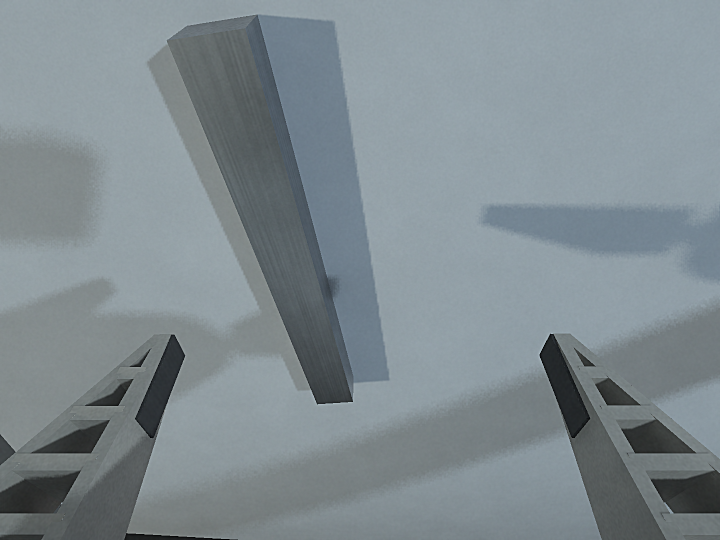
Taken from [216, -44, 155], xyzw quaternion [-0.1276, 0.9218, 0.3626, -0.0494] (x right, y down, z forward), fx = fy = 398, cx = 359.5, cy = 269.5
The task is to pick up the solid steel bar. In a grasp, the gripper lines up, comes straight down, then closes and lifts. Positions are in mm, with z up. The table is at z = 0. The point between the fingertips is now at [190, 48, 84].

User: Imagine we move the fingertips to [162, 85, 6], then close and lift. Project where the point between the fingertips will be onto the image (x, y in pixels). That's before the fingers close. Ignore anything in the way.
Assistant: [393, 269]

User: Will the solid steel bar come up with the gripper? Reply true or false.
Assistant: false

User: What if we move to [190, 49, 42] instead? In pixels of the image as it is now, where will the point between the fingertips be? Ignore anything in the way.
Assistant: [360, 254]

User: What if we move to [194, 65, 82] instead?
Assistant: [333, 367]

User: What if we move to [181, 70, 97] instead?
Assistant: [369, 423]
